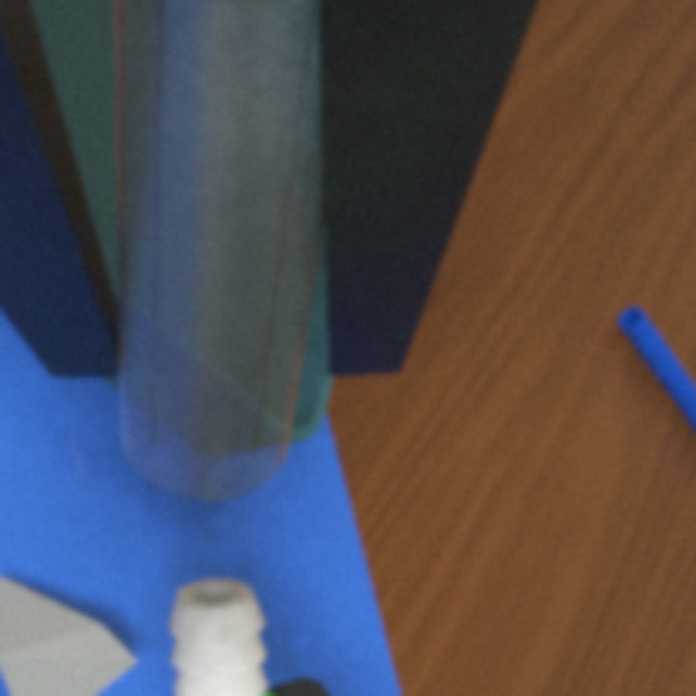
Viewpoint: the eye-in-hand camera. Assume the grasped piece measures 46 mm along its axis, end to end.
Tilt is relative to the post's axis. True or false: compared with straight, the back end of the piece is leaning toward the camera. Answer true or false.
true
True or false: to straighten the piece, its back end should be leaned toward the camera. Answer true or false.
false
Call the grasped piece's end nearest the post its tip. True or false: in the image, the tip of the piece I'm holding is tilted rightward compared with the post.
False
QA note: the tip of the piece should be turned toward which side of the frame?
Right
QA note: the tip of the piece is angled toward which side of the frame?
Left
